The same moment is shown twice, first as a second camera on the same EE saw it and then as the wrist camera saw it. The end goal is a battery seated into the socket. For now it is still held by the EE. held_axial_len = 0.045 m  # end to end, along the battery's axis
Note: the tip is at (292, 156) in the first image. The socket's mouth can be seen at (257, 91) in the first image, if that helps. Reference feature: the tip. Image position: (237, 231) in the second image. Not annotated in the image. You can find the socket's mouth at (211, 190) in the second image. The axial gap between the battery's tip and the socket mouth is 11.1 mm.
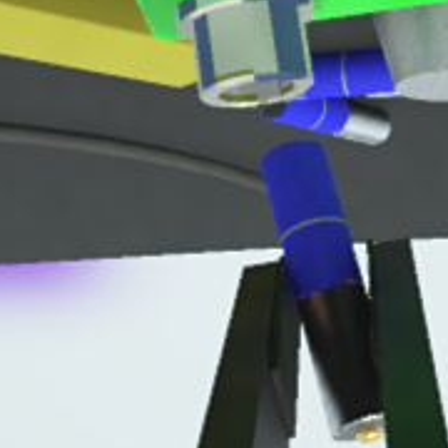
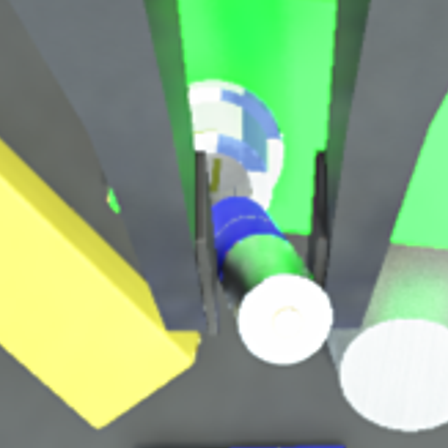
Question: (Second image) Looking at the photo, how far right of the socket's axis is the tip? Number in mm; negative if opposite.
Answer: +4.0
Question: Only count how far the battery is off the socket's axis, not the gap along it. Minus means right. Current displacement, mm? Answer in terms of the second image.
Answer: -4.0 mm
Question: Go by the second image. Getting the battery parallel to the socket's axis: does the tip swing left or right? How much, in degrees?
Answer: 7 degrees right
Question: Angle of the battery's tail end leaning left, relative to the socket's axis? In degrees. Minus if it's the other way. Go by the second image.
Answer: -7
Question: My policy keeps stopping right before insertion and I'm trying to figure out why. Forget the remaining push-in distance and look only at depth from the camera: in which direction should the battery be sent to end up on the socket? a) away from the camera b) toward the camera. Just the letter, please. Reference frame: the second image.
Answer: b
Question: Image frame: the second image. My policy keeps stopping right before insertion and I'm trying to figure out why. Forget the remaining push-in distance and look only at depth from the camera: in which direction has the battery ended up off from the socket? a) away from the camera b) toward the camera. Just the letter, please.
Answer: a
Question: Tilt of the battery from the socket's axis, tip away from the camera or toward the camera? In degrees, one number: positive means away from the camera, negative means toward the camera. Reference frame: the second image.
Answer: +16
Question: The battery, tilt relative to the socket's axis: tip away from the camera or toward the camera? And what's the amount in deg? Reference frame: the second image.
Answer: 16 degrees away
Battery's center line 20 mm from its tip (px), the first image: (324, 271)
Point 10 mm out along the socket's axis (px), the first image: (265, 152)
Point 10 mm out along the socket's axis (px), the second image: (210, 222)
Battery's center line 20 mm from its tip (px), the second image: (256, 266)
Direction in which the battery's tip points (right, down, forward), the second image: [-0.15, -0.41, 0.90]
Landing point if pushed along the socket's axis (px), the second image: (237, 195)
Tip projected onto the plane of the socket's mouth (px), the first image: (282, 88)
